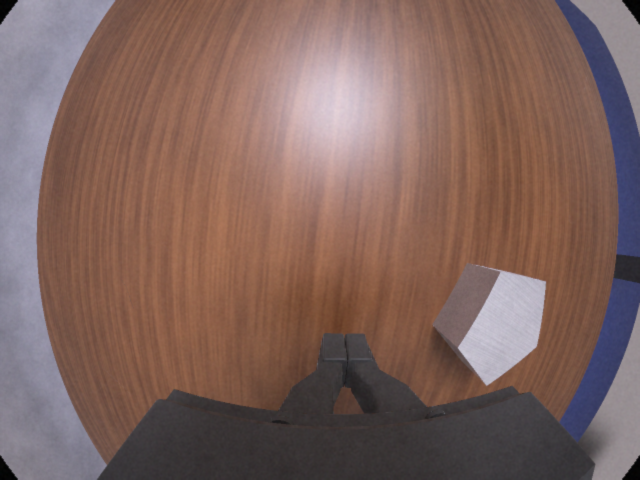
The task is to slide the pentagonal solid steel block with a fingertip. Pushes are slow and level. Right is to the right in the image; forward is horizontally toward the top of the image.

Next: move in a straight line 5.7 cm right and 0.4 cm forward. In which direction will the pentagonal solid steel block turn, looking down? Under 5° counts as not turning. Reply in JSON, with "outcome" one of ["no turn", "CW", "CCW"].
{"outcome": "no turn"}

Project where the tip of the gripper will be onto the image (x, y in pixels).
(467, 327)

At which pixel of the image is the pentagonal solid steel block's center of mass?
(494, 320)

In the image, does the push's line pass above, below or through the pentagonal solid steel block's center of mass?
Through it
